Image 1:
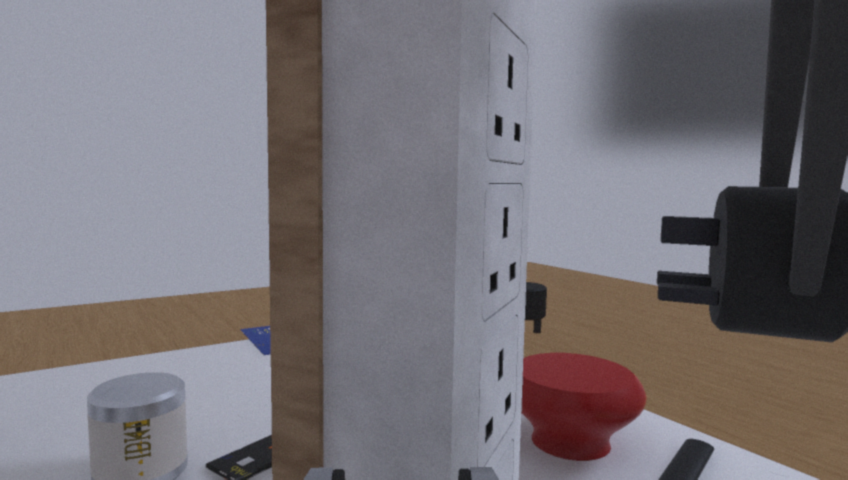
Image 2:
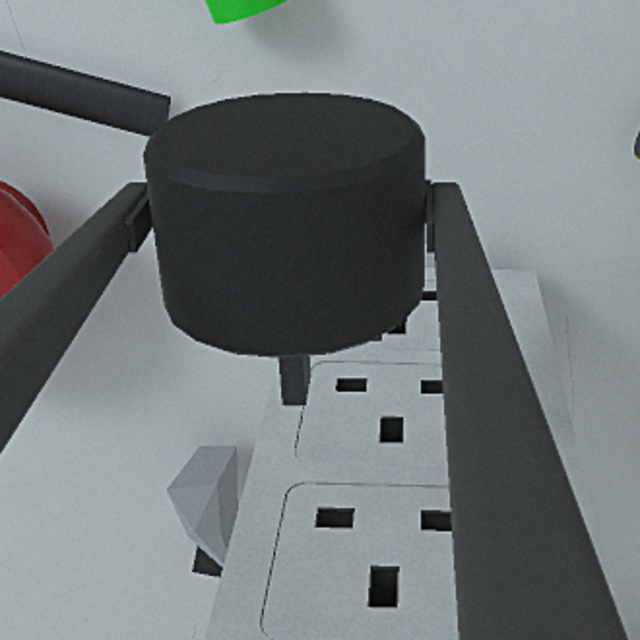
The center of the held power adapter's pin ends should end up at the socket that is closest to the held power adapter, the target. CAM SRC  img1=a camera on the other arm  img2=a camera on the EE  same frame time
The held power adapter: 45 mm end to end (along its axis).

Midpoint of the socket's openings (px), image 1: (504, 246)
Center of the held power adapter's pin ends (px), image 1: (659, 253)
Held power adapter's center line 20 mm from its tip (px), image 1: (733, 258)
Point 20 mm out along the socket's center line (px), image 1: (570, 250)
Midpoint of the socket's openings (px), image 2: (385, 555)
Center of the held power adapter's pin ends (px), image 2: (302, 366)
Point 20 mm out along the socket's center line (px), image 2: (386, 477)
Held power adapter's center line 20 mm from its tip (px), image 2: (295, 269)
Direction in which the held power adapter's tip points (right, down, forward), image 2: [0.00, 0.91, 0.41]
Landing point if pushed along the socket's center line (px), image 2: (308, 549)
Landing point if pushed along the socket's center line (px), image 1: (516, 244)
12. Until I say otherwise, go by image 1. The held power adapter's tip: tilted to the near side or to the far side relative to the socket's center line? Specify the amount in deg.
1° to the near side
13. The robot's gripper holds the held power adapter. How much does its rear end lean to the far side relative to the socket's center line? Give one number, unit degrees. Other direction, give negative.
1
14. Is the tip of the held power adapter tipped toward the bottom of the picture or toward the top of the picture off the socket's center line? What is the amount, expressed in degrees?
0°
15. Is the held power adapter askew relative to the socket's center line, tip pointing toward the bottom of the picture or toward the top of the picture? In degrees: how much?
0°
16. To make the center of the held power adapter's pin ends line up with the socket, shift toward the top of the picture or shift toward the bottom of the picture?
Down
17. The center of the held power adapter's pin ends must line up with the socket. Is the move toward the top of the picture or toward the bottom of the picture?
Down
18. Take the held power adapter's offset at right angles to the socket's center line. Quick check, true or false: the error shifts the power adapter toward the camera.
False
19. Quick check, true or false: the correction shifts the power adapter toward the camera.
True
